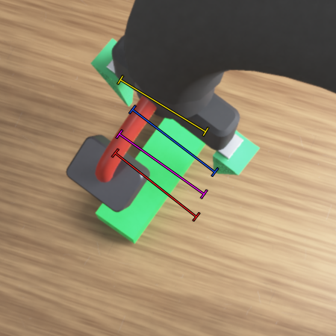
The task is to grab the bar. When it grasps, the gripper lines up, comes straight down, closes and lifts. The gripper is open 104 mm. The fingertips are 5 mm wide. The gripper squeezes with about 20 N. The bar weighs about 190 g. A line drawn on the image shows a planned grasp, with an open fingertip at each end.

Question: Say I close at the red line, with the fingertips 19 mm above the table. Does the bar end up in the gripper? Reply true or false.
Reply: true
